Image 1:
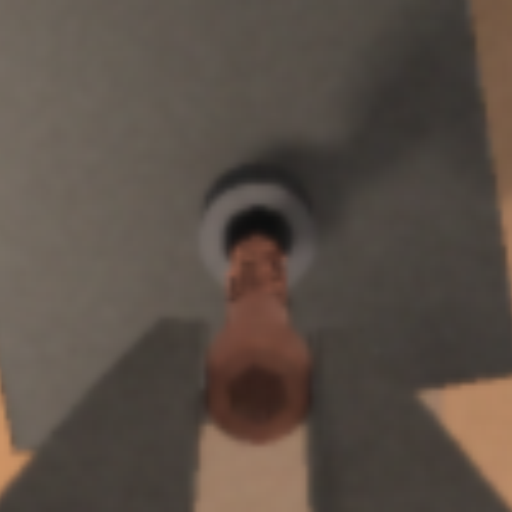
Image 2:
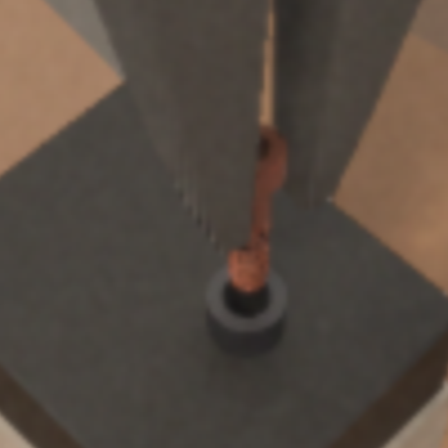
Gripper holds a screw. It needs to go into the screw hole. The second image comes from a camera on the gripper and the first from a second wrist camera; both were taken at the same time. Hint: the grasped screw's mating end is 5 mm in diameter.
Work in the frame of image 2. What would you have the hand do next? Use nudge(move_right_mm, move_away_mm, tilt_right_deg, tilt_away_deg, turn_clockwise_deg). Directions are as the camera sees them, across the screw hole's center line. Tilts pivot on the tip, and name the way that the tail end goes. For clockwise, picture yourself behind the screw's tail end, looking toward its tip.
nudge(-0.2, 0.2, 0, 0, 0)
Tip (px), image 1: (257, 264)
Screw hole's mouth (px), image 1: (257, 240)
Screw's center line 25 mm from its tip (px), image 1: (257, 376)
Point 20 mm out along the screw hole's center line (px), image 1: (257, 317)
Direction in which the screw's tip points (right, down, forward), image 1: [0.00, -0.14, 0.99]
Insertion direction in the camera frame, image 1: [0.00, -0.14, 0.99]
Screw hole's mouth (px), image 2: (246, 295)
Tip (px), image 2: (248, 274)
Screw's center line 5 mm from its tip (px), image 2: (249, 254)
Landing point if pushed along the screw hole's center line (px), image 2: (247, 297)
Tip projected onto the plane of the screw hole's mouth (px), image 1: (257, 243)
